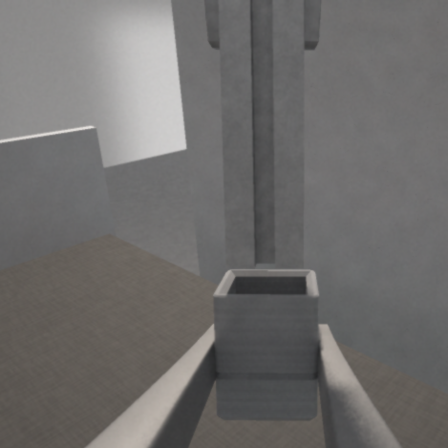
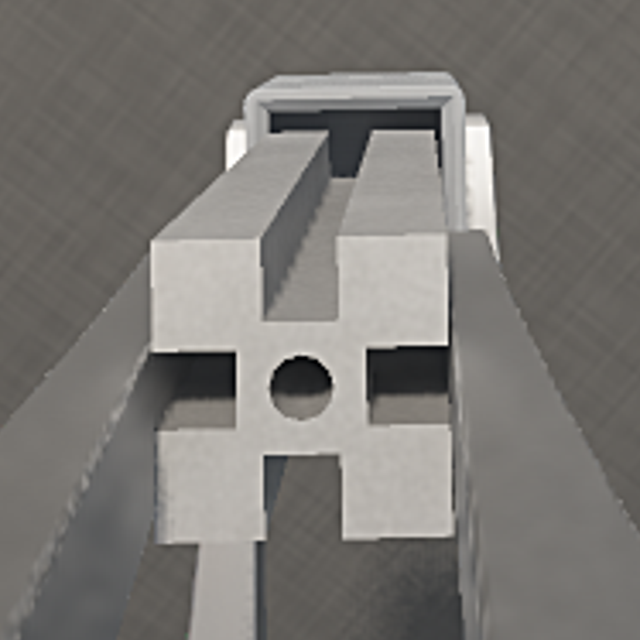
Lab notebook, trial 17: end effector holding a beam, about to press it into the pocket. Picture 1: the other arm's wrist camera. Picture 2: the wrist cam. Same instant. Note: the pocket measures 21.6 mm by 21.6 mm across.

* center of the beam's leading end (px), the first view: [267, 259]
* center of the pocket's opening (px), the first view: [268, 281]
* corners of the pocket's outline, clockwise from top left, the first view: [235, 271], [306, 271], [307, 292], [224, 292]
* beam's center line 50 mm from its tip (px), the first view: [264, 71]
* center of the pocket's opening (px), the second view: [355, 198]
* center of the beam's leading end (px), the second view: [352, 215]
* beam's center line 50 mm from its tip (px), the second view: [329, 290]
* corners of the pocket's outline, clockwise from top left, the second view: [266, 112], [441, 108], [445, 285], [269, 289]
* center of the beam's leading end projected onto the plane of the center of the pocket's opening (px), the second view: [353, 208]
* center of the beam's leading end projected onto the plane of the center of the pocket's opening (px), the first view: [267, 282]
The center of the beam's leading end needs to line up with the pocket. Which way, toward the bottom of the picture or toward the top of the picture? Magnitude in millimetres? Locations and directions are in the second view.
up, 1.2 mm
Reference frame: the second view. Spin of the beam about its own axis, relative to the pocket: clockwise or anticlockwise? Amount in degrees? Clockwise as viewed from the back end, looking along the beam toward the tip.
0.0°
